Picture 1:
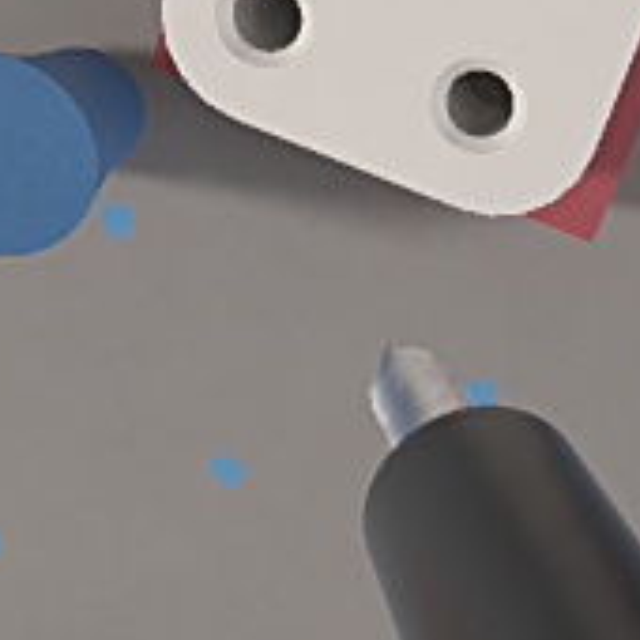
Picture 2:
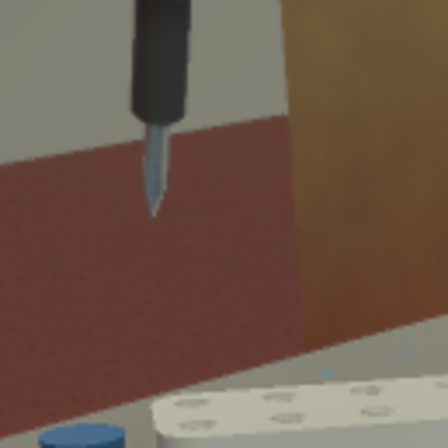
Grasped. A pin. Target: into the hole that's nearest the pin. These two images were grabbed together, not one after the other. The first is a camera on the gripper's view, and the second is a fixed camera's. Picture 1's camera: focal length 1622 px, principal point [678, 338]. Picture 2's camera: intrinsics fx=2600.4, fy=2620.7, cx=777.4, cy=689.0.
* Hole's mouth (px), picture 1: [478, 106]
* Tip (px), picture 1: [392, 348]
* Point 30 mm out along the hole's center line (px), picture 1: [434, 172]
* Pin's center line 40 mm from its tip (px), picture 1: [528, 608]
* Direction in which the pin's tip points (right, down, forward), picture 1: [-0.33, -0.32, 0.89]
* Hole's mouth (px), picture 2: [198, 424]
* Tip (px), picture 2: [152, 216]
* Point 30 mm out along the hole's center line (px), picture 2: [188, 308]
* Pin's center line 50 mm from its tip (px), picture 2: [161, 26]
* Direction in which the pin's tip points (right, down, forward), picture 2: [-0.18, 0.78, 0.59]
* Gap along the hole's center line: 53.9 mm
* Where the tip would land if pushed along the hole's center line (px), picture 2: [172, 429]
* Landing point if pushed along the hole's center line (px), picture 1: [482, 177]
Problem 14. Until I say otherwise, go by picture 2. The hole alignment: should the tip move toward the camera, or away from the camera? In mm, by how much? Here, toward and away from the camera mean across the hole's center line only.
Away, 3.2 mm
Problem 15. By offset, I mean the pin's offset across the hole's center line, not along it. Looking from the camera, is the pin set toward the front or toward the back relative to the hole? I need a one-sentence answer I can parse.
It is set toward the front.
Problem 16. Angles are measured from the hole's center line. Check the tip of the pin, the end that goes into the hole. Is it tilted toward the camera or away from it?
Away from it
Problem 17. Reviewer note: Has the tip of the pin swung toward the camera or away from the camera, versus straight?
The tip has swung 18° away from the camera.
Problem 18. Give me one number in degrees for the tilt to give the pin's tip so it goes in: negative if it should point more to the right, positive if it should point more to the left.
-7°
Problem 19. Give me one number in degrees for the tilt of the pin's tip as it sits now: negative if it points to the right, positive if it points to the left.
+7°
